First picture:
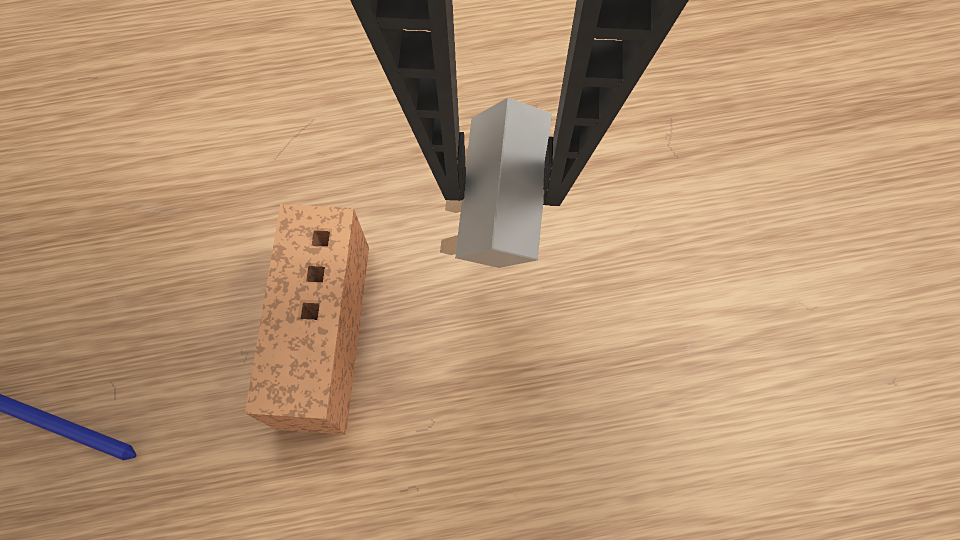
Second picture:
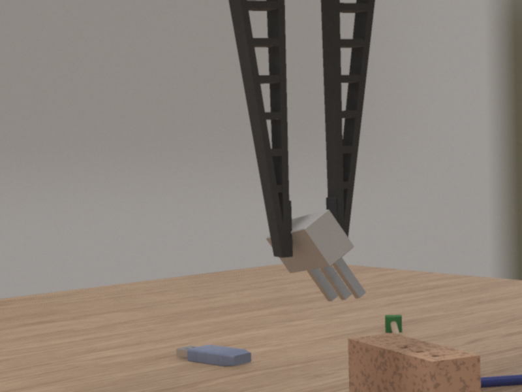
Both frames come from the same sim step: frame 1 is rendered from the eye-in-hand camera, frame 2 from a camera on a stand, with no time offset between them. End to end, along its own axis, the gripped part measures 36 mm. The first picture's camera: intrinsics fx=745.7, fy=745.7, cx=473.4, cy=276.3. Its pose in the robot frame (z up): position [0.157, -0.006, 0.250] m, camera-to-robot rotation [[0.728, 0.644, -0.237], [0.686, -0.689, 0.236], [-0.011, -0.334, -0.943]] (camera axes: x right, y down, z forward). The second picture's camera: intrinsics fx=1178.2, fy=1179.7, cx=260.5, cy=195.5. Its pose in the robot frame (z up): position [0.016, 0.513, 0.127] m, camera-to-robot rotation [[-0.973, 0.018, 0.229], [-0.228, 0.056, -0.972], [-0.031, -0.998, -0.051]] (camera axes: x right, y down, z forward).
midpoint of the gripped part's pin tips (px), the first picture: (451, 205)
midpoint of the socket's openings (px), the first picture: (315, 273)
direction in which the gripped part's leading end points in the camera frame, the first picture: [-0.50, 0.10, 0.86]
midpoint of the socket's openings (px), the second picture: (419, 350)
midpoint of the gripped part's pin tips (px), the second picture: (346, 297)
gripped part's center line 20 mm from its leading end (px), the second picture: (318, 256)
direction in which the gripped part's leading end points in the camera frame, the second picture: [0.57, 0.81, 0.13]
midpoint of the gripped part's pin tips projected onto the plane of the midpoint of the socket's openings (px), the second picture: (348, 367)
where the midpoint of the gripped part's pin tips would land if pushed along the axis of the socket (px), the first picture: (454, 243)

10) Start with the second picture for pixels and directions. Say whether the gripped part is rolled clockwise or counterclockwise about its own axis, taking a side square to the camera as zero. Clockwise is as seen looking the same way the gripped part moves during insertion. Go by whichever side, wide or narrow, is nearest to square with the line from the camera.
counterclockwise

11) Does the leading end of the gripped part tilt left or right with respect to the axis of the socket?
right

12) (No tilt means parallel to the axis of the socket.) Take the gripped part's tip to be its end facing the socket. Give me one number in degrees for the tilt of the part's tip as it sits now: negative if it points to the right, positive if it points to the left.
-32.0°

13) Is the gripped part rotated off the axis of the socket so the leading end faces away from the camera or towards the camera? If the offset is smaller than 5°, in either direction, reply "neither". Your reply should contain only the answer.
away

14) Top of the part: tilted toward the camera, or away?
Toward

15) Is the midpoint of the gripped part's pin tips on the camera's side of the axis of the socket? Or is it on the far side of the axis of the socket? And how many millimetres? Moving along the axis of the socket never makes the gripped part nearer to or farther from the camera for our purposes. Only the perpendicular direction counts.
33 mm to the camera's side

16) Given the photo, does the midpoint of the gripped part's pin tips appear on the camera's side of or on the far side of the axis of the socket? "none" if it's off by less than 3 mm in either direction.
camera's side
